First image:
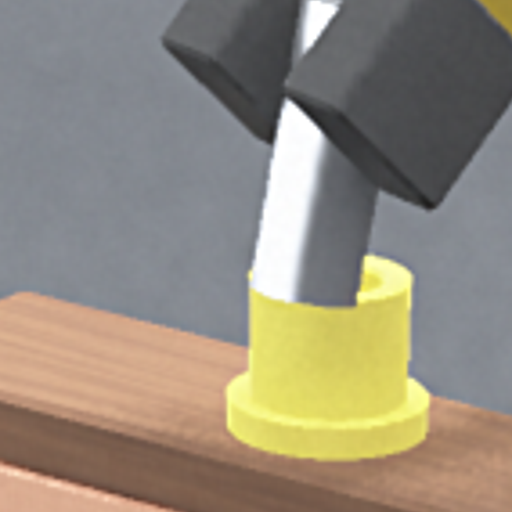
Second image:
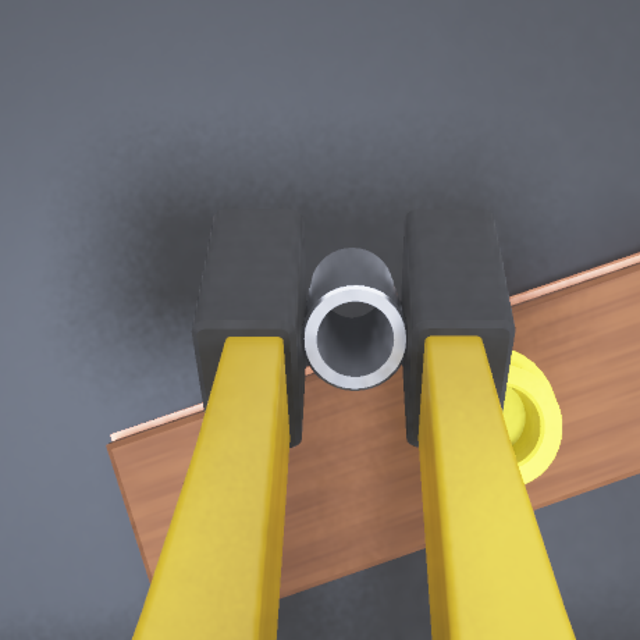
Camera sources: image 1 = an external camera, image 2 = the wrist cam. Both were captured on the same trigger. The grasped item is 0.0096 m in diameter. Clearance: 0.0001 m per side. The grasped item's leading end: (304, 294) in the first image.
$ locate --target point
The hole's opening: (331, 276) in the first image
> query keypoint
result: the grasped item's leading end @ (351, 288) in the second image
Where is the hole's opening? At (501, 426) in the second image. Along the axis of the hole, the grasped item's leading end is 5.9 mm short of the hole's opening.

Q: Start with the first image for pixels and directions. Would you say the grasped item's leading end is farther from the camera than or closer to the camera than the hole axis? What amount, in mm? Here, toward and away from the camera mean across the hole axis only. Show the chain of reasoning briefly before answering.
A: Tip at (304, 294), hole at (331, 276)
Gap along the axis ≈ 5.9 mm
Pushed straight in, it lands at (302, 358)
Its miss has a component of 82.9 px closer to the camera
Scale that way ≈ 3.37 px/mm
Offset = 82.9 / 3.37 = 24.6 mm
Answer: 24.6 mm closer
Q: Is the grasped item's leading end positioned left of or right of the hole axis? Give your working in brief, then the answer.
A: Tip at (304, 294), hole at (331, 276)
Gap along the axis ≈ 5.9 mm
Pushed straight in, it lands at (302, 358)
Its miss has a component of 26.4 px left
Scale that way ≈ 10.93 px/mm
Offset = 26.4 / 10.93 = 2.4 mm
Answer: left
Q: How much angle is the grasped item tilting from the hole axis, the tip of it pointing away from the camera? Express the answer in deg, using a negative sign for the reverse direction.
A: -8
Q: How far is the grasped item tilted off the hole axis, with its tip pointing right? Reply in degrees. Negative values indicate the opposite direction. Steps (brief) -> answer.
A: Tip at (304, 294)
10 mm back along its center line: (324, 184)
If it were straight, that would be at (306, 185)
The difference has a component of 17.4 px right
At about 11.37 px/mm, that's 17.4 / 11.37 = 1.5 mm
Its rear end leans asin(1.5 / 10) = 9° that way, so its tip points left
Answer: -9
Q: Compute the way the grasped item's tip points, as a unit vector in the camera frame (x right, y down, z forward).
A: [-0.20, 0.93, 0.30]
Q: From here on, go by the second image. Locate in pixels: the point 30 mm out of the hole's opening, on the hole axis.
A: (554, 466)
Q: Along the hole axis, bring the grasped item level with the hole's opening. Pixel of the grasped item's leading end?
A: (352, 290)
